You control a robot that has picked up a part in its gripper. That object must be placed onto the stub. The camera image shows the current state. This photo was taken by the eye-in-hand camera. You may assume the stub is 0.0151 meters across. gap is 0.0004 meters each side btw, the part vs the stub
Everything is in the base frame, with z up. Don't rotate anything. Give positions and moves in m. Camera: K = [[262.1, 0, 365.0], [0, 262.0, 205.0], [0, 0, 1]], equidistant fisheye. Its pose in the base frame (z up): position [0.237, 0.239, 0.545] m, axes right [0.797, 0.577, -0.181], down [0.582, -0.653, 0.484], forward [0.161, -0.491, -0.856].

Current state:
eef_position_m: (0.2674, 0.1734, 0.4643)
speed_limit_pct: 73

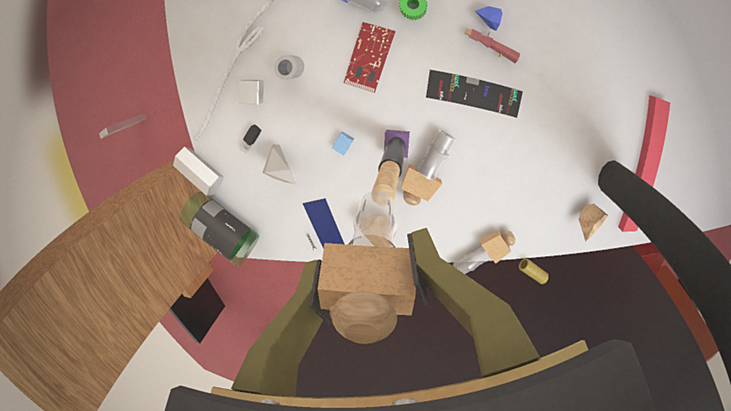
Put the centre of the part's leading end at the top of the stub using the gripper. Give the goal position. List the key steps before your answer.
Now at (0.2674, 0.1734, 0.4643)
Move by (0.0012, 0.0016, -0.0132)
x: 0.2674 + 0.0012 = 0.2686
y: 0.1734 + 0.0016 = 0.1750
z: 0.4643 - 0.0132 = 0.4511
Answer: (0.2686, 0.1750, 0.4511)
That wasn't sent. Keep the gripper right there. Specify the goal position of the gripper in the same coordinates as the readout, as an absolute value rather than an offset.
(0.2674, 0.1734, 0.4643)
